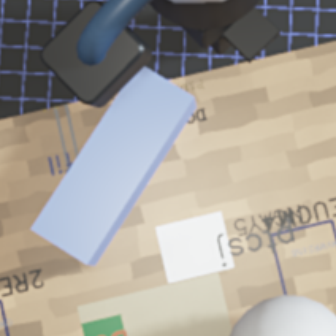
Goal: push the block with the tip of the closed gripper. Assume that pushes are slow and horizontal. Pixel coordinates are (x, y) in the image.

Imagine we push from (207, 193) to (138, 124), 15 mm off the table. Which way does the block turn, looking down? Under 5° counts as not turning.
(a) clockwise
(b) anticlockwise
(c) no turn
b
